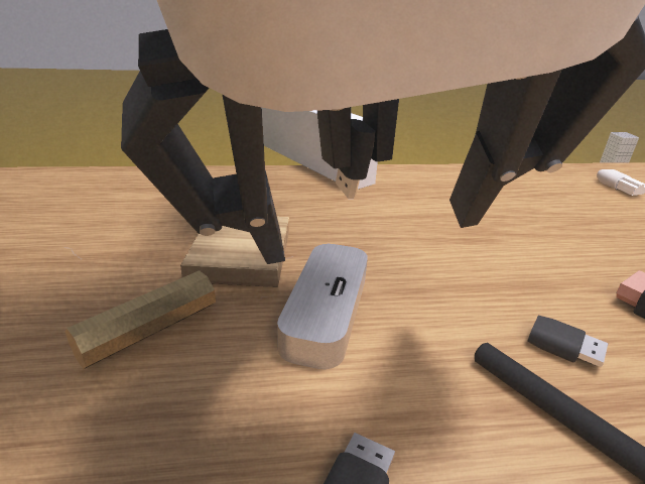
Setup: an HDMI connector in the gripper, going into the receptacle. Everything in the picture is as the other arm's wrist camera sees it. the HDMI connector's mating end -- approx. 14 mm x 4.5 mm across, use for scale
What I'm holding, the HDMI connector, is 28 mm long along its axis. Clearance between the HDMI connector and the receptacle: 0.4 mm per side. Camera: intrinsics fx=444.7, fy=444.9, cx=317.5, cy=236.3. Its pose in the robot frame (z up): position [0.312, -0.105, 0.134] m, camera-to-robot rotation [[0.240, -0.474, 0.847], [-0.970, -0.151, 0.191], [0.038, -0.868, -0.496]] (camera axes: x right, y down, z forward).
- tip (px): (346, 191)
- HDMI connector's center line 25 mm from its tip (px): (358, 133)
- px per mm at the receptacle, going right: 2.2
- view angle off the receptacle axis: 54°
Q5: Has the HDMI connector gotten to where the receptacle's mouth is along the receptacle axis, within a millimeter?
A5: no
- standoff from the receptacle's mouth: 45.1 mm
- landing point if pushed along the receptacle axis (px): (339, 279)
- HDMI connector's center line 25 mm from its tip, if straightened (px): (350, 131)
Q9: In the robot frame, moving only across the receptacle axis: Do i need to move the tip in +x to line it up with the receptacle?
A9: no
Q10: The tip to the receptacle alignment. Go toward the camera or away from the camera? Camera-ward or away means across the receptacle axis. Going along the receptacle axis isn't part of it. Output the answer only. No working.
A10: toward
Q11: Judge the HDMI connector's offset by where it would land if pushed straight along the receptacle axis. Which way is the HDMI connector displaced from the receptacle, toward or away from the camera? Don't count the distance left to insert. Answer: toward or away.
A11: away
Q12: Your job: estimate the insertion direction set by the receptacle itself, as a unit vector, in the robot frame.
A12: [0.00, 0.00, -1.00]
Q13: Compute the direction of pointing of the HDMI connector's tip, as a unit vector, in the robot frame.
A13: [0.01, 0.13, -0.99]
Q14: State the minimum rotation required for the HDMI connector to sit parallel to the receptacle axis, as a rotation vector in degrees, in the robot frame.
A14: [-7, 1, 0]
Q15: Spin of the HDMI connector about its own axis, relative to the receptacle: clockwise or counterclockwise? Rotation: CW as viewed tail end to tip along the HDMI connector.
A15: counterclockwise
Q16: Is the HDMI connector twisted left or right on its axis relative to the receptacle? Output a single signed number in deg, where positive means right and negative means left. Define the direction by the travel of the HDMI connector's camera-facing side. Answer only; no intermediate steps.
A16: +34
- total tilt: 7°
